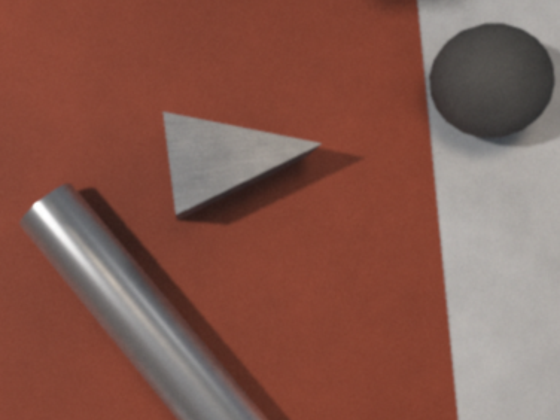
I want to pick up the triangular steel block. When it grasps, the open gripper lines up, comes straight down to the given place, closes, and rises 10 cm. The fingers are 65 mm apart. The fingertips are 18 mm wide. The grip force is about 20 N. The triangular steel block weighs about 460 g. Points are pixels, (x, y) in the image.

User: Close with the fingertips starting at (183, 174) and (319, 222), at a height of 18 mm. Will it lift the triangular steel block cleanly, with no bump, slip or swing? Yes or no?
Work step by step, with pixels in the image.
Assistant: Way in: a finger hits the triangular steel block at (186, 149).
Answer: No
